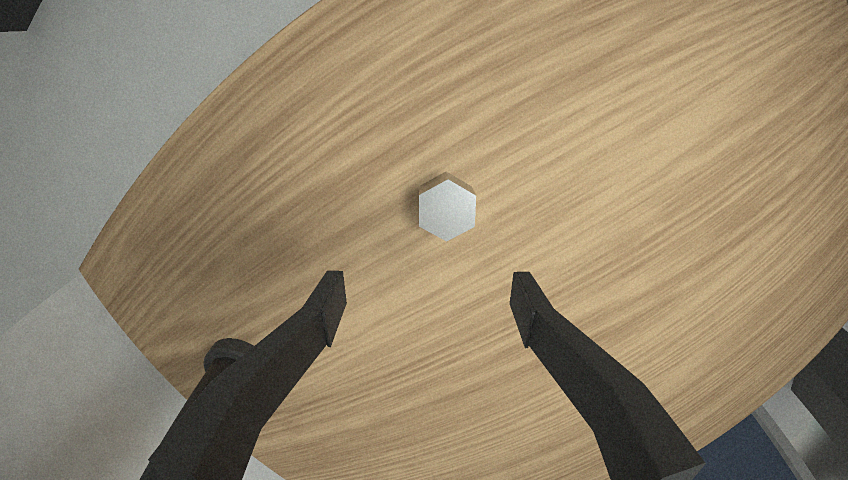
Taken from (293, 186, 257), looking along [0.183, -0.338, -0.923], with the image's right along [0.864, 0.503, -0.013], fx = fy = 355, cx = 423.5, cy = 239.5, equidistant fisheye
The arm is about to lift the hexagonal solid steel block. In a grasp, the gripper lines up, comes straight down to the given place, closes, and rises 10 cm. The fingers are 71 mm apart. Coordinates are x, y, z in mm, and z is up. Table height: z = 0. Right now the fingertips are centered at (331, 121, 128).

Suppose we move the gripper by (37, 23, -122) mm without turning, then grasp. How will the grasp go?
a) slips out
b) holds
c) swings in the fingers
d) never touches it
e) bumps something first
e

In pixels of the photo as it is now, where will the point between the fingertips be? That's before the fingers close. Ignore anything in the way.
(486, 203)

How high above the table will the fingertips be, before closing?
6 mm
